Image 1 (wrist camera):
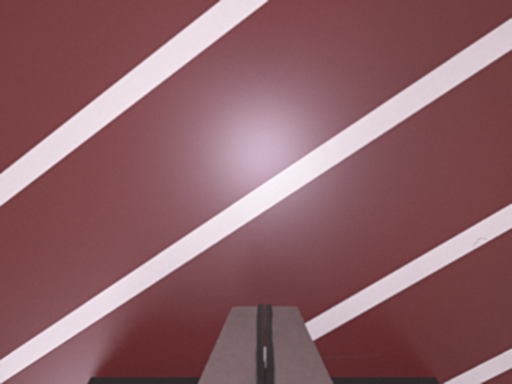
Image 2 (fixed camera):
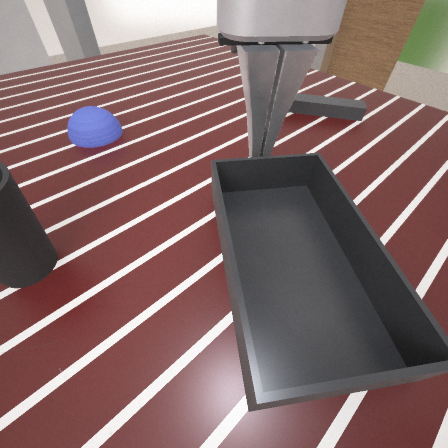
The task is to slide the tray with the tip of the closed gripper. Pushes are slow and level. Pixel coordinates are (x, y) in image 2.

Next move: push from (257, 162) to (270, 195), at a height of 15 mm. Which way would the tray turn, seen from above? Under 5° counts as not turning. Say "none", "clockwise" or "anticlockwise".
none
